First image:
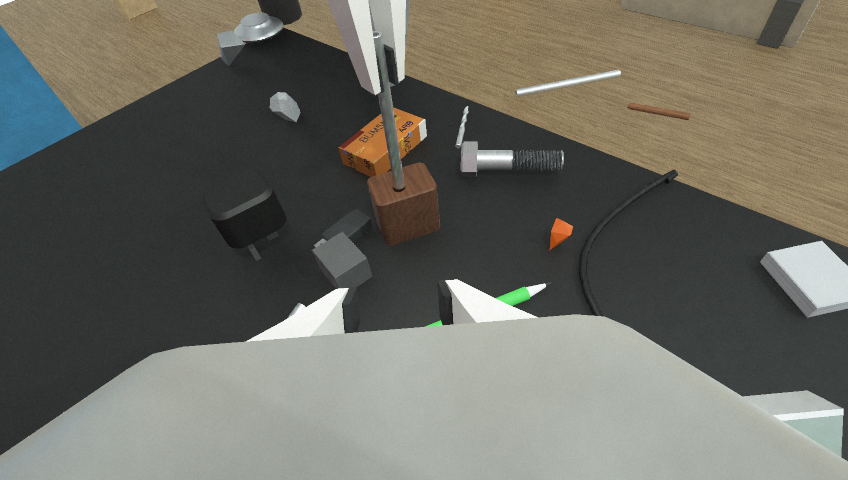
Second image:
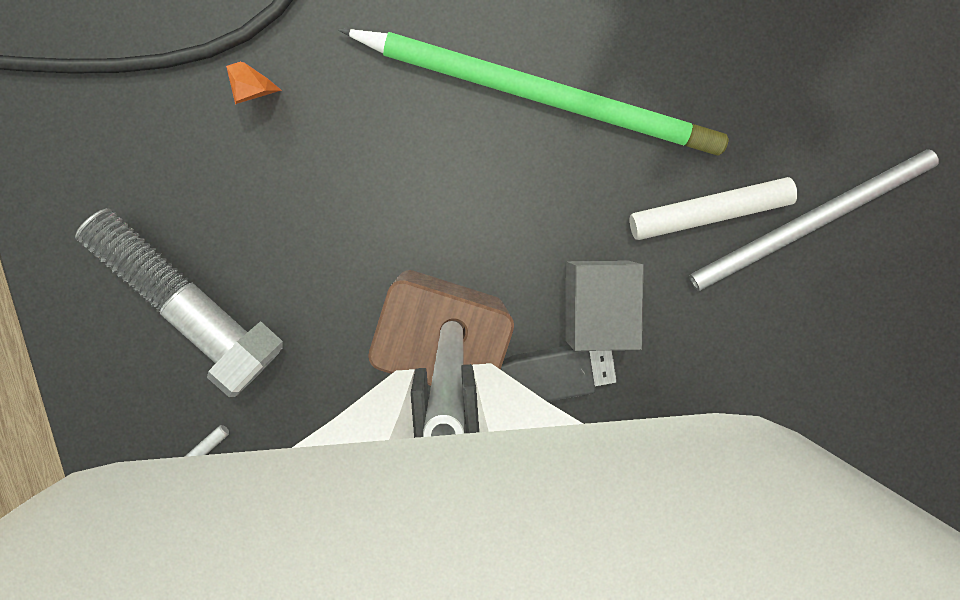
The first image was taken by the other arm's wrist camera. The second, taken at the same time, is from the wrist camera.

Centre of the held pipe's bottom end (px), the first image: x=399, y=185
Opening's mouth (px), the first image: x=398, y=187
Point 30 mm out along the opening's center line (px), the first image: x=392, y=152
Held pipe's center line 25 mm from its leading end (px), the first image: x=394, y=155
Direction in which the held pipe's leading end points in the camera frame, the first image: [0.08, 0.65, 0.75]
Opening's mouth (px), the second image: x=453, y=332
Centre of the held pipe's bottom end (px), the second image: x=451, y=332
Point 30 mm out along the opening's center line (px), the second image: x=454, y=350
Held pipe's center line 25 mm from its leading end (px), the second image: x=450, y=347
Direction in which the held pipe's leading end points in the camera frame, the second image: [-0.03, -0.13, 0.99]
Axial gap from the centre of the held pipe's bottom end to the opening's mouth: 1.6 mm
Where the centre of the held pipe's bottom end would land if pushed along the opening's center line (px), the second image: x=451, y=331
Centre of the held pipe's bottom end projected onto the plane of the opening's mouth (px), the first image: x=399, y=187
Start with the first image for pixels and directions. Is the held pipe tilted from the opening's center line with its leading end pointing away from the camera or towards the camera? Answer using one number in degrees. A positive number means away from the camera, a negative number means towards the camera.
-1
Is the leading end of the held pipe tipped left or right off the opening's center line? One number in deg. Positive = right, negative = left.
-1
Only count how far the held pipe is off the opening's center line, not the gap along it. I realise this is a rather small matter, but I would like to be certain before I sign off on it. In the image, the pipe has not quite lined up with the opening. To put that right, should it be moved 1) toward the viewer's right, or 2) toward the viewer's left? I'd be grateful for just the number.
2
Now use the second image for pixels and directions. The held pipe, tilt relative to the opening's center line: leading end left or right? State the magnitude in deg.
1 degree right
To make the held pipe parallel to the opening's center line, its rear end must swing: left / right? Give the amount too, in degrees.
1 degree right
